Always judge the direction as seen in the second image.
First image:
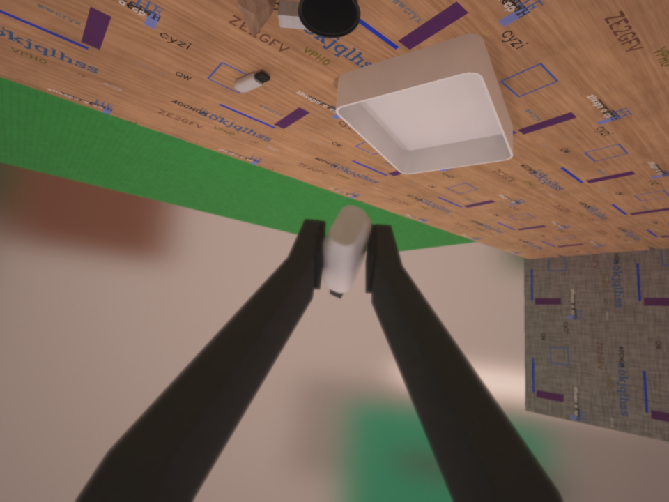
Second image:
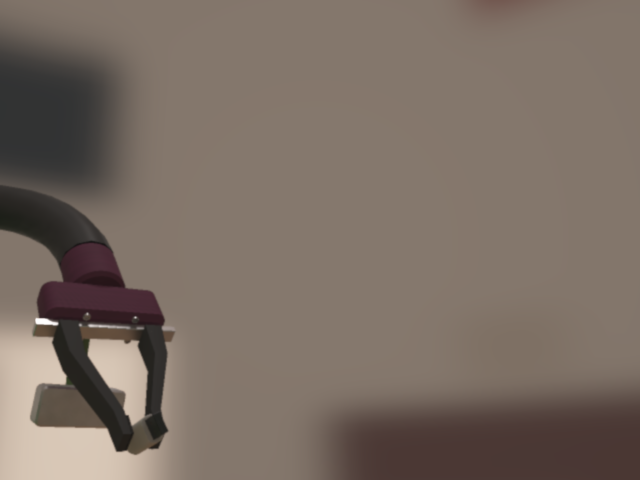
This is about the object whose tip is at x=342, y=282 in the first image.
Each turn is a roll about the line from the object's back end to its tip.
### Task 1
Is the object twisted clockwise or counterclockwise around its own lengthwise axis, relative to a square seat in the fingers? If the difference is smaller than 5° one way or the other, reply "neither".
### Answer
Counterclockwise

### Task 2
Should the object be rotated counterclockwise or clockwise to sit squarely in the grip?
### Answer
Clockwise
